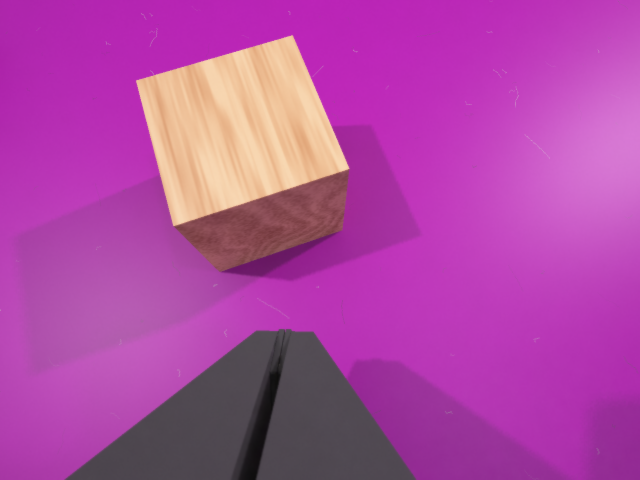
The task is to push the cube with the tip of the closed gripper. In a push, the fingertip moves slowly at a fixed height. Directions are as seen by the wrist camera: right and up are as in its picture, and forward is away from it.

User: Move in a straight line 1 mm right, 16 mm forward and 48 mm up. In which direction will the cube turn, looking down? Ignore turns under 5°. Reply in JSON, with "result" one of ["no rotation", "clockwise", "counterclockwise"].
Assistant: {"result": "counterclockwise"}

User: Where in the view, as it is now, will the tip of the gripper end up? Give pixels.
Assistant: (293, 161)

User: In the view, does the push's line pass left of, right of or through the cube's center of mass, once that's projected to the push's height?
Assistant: Right of it

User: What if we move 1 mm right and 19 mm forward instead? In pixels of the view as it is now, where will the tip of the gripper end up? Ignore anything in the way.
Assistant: (295, 331)

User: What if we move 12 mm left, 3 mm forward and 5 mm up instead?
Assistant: (239, 324)

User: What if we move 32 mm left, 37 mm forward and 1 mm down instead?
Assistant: (199, 322)
